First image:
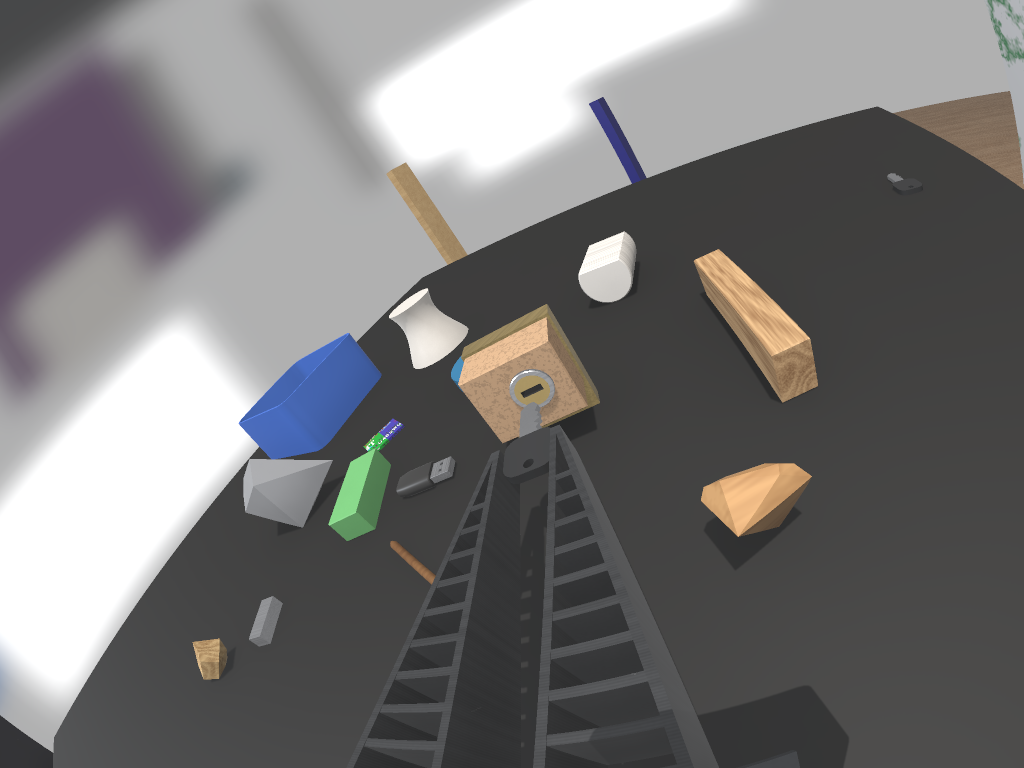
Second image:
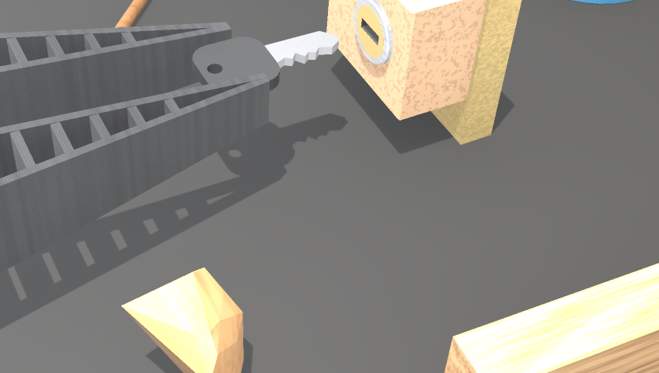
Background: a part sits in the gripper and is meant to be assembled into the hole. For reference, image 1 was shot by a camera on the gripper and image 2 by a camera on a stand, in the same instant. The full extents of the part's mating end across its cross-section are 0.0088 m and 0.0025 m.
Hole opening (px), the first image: (532, 390)
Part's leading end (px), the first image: (532, 405)
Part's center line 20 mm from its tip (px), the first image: (531, 437)
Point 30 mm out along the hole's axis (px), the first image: (531, 436)
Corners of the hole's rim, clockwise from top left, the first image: (520, 392), (540, 383), (543, 388), (524, 398)
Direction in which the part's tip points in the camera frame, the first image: [0.05, -0.53, 0.85]
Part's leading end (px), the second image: (336, 41)
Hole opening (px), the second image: (369, 31)
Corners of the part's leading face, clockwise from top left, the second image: (334, 34), (339, 40), (338, 47), (333, 42)
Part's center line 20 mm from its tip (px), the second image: (269, 59)
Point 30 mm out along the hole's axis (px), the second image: (270, 58)
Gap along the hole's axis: 10 mm
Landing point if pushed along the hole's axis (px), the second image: (369, 32)
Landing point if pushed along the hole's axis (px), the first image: (532, 391)
